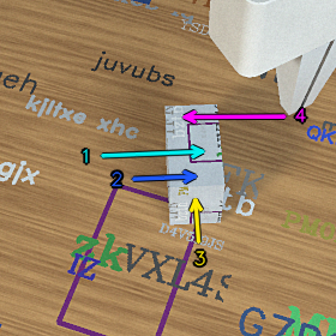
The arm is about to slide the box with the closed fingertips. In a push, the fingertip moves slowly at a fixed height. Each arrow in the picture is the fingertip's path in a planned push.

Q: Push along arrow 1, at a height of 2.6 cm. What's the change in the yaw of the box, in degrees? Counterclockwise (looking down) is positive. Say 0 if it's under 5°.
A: -50
